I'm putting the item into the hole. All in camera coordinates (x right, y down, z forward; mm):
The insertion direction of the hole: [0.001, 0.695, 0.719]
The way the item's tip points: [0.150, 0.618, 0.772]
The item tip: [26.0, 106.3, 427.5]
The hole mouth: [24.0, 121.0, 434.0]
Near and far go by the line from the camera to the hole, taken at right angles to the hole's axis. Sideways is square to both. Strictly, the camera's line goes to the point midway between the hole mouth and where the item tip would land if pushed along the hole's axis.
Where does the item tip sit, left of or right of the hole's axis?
Right

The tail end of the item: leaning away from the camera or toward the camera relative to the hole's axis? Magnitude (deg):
Toward, 6.2 deg

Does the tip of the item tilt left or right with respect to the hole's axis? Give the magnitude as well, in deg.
Right, 7.9 deg

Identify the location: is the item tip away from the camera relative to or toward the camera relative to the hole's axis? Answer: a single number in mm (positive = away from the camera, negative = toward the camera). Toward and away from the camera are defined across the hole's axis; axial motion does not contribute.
6.3
